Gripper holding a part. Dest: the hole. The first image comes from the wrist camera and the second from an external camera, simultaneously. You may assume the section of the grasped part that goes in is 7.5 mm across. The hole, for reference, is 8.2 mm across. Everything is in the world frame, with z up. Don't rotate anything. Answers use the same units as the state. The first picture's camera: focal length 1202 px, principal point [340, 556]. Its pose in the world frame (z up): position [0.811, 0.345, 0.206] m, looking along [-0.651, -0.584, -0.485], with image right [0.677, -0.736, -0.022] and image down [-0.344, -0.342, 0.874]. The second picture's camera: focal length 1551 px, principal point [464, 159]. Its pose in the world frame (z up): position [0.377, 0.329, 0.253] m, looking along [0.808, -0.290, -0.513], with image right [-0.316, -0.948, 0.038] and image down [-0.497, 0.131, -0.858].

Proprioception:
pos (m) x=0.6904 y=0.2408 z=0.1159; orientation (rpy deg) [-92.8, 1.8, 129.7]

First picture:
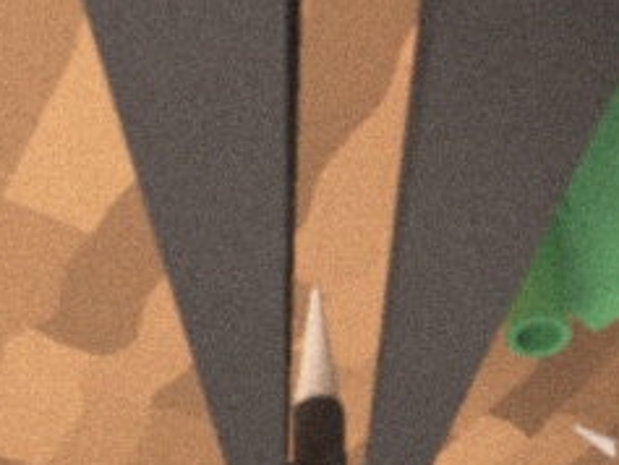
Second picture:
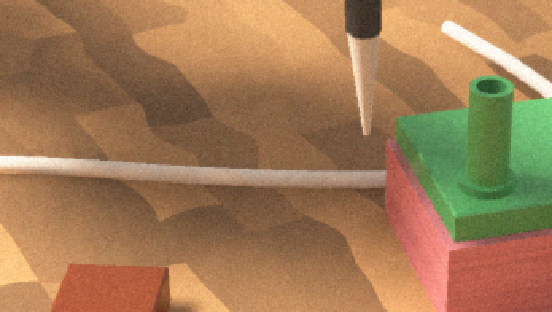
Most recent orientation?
[-92.8, 1.8, 129.7]
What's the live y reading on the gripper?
0.2408
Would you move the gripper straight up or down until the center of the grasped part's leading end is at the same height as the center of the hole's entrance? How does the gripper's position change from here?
x=0.0000 y=0.0000 z=-0.0012
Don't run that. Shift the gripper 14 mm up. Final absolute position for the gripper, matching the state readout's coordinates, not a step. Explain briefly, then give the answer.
Now at x=0.6904 y=0.2408 z=0.1159
Move by x=0.0000 y=0.0000 z=0.0140
x: 0.6904 + 0.0000 = 0.6904
y: 0.2408 + 0.0000 = 0.2408
z: 0.1159 + 0.0140 = 0.1299
=> x=0.6904 y=0.2408 z=0.1299
